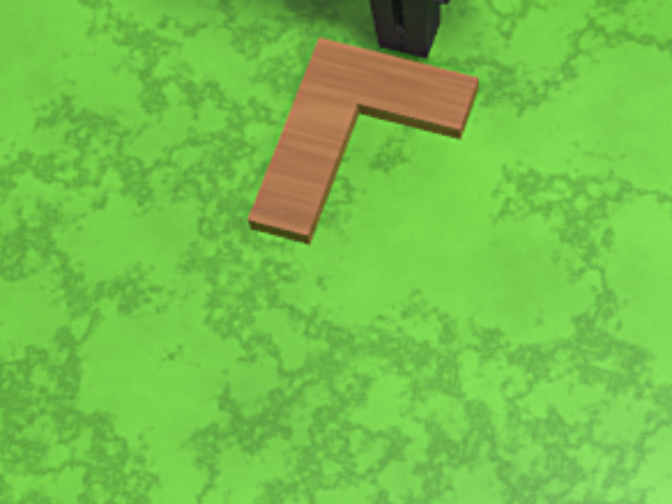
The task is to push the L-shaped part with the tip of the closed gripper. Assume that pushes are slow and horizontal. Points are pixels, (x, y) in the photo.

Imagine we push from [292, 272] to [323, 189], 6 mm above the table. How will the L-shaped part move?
It slides along with almost no turn.

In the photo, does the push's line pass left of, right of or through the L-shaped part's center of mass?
Through it

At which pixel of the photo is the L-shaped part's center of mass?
[349, 124]

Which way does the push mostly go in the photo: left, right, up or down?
up
